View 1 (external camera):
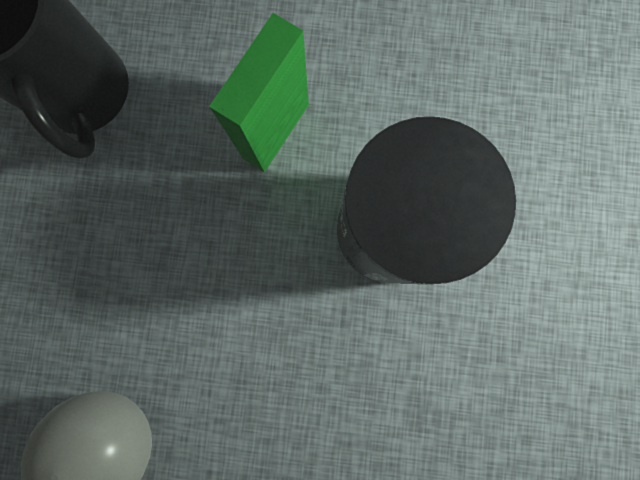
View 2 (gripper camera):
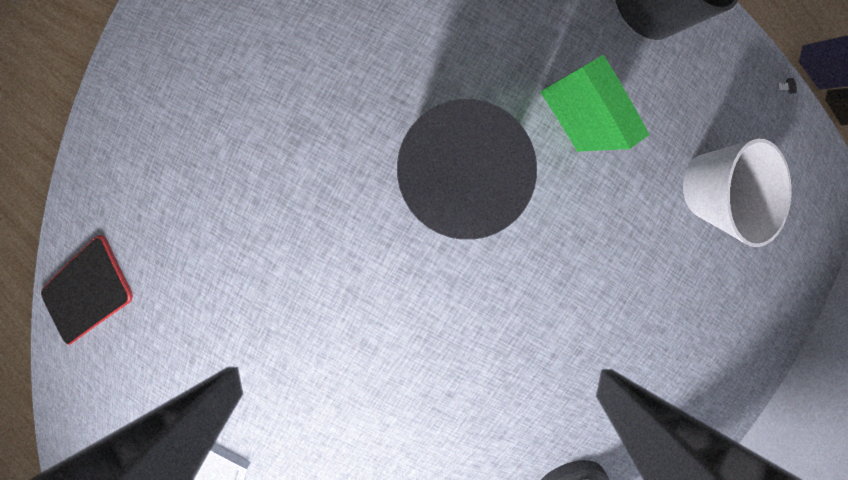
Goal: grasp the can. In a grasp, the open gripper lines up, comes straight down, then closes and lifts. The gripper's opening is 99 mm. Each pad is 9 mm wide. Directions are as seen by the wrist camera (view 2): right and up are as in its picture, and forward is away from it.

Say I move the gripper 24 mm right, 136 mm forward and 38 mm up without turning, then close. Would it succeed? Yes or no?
No
